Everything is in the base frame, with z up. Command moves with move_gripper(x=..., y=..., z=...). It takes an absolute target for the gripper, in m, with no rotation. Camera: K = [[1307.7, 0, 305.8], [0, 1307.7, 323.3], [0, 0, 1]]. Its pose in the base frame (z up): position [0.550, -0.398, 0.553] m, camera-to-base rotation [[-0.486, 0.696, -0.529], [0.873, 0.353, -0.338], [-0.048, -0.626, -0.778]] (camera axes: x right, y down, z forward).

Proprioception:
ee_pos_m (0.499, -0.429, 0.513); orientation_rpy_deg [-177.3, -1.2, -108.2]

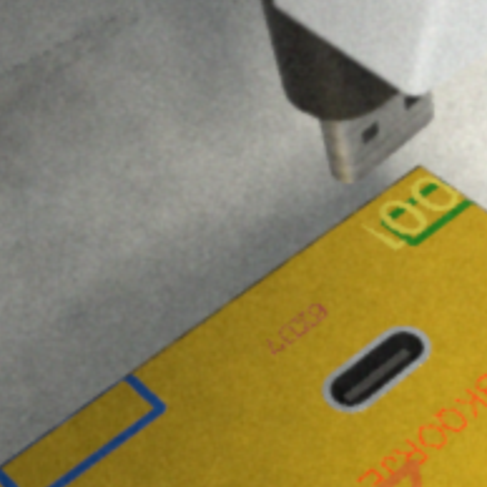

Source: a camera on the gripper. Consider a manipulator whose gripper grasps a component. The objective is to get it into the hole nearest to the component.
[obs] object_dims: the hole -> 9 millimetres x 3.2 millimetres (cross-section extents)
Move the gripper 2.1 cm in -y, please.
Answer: move_gripper(x=0.499, y=-0.450, z=0.513)
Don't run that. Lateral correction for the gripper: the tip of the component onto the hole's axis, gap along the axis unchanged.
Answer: move_gripper(x=0.499, y=-0.430, z=0.513)
